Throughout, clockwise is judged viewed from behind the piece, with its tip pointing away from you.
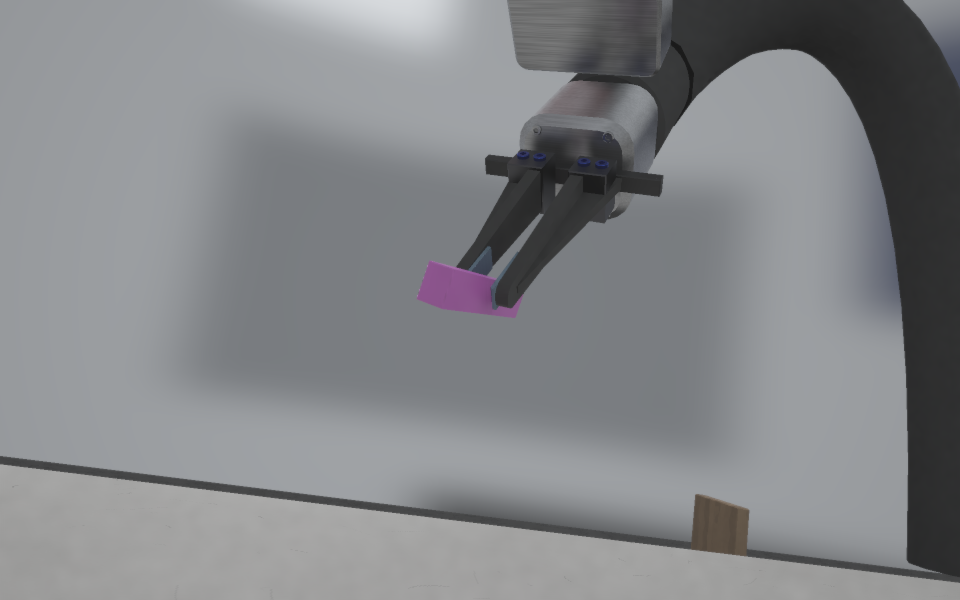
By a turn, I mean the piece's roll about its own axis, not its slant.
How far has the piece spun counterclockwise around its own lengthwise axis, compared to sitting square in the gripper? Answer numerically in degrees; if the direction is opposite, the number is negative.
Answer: 8
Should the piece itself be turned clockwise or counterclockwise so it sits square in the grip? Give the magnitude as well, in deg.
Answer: 8 deg clockwise
